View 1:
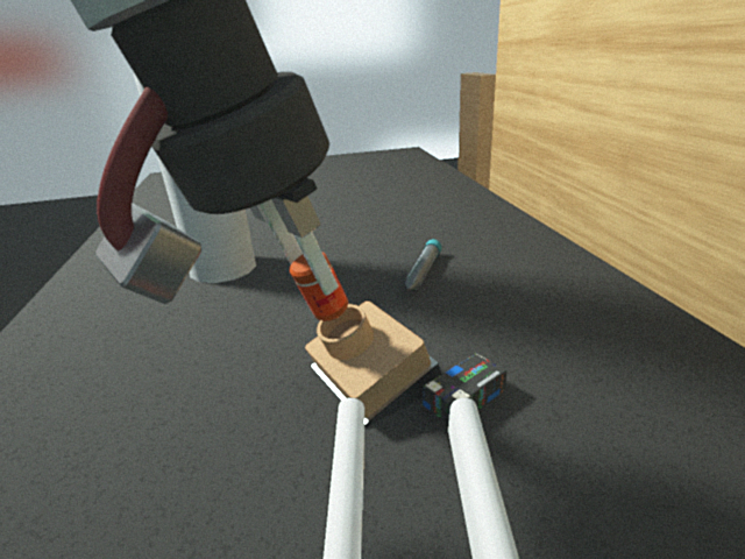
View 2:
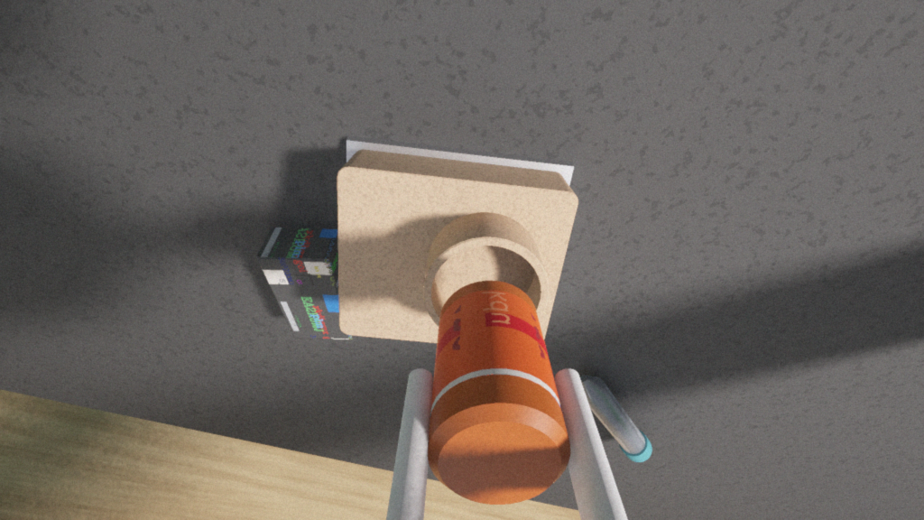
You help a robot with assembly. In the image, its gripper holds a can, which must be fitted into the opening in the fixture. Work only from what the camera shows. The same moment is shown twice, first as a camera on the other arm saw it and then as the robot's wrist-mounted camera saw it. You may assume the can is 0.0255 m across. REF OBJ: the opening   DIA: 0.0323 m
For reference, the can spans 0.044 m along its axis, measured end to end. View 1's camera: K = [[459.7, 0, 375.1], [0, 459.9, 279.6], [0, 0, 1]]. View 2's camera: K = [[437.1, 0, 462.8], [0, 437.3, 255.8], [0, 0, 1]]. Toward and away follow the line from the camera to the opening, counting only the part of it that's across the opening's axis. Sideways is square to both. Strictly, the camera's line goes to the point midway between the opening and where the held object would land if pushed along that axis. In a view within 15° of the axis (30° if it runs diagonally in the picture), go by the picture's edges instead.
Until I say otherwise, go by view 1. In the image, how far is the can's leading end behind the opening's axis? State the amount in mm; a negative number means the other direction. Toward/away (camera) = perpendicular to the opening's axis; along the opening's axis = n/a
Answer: -1

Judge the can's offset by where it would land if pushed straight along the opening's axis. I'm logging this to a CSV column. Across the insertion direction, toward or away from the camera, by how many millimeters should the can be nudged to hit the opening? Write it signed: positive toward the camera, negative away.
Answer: -1

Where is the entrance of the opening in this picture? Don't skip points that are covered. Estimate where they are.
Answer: [340, 322]

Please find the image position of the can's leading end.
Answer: [332, 310]

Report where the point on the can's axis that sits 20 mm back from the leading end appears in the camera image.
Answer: [321, 288]

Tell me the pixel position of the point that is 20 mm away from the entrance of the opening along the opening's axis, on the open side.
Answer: [330, 302]

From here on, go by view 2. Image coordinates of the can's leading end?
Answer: [488, 318]

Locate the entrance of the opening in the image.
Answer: [486, 295]

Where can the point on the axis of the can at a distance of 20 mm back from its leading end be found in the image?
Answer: [492, 370]

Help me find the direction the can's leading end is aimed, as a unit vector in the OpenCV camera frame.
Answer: [0.01, -0.45, 0.89]

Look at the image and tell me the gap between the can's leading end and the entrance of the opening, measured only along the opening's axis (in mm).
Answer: 14

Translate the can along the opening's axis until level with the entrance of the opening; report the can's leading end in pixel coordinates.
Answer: [485, 290]

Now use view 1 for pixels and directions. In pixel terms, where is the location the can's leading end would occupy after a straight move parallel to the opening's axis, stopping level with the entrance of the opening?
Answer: [339, 323]
